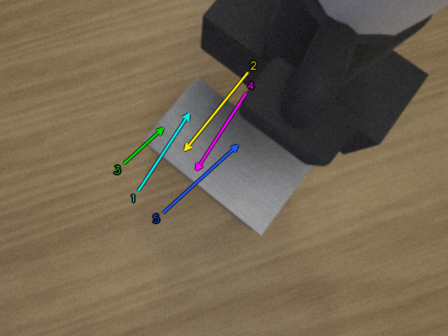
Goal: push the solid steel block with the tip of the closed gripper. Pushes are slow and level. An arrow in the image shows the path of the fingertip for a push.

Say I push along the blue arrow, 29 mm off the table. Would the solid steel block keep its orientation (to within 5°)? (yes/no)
yes
